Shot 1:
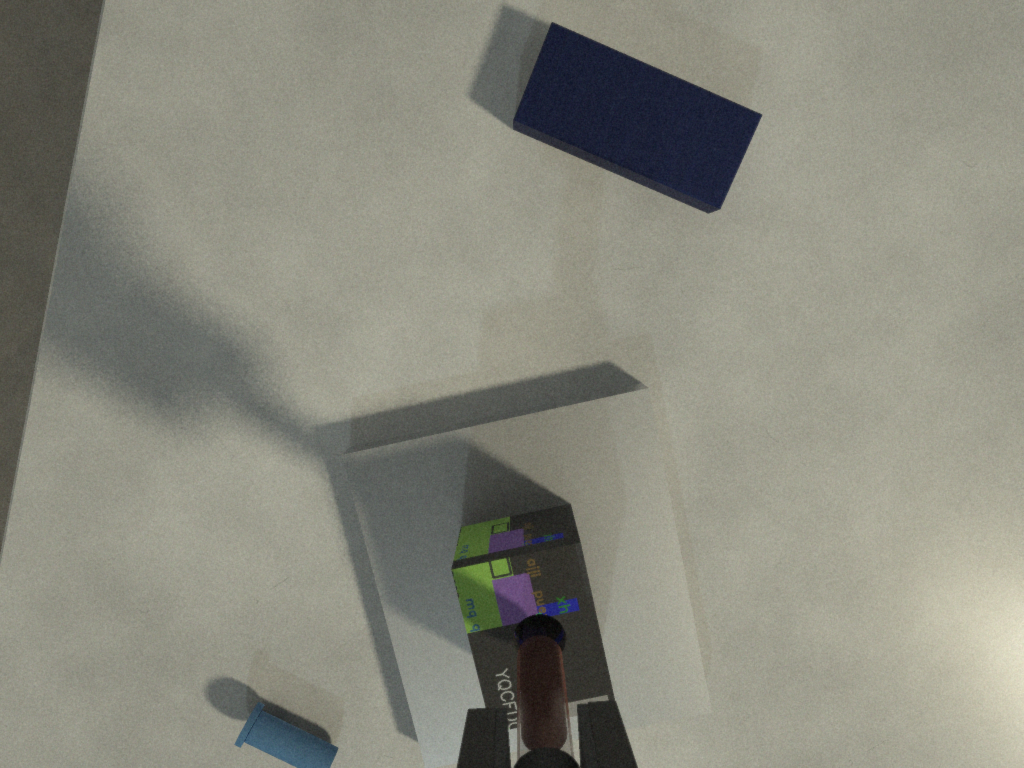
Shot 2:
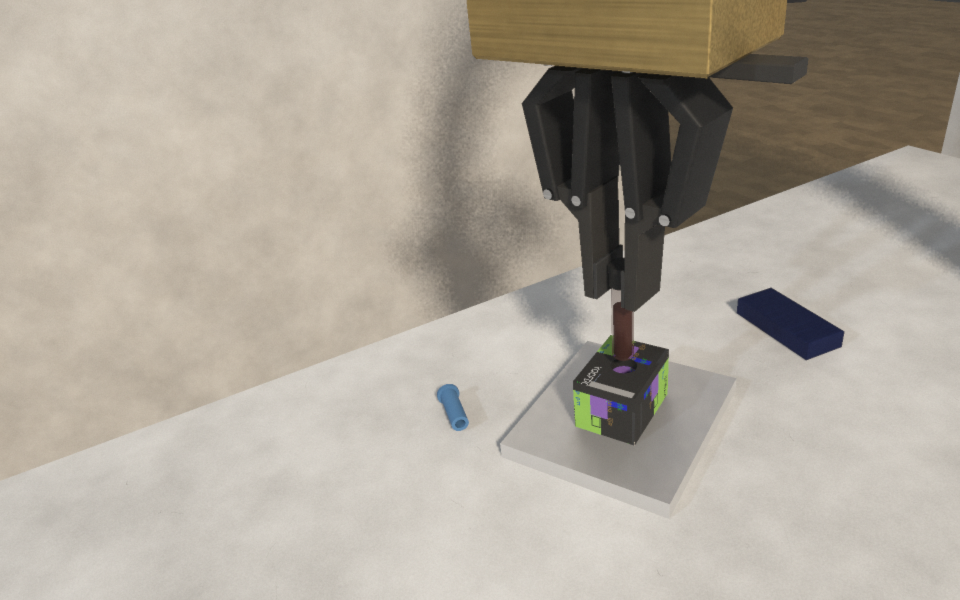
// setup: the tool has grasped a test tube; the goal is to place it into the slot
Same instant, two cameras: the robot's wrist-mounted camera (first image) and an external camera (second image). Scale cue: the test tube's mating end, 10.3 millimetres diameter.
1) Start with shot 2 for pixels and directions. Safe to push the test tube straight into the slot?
Yes. It's lined up and straight, so push it straight in.
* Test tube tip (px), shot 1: (539, 654)
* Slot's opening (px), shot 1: (539, 639)
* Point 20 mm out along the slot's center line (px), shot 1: (543, 689)
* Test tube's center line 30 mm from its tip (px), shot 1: (544, 742)
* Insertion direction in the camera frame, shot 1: [0.00, -0.15, 0.99]
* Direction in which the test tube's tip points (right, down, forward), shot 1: [0.01, -0.14, 0.99]
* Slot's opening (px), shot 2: (623, 365)
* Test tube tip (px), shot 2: (623, 355)
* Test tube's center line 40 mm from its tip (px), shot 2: (622, 282)
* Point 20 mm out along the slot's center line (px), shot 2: (623, 330)
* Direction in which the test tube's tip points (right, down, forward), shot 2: [0.11, 0.86, 0.50]
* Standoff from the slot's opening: 6.1 mm
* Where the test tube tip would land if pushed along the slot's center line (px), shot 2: (623, 365)
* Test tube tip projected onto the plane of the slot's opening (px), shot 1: (538, 640)
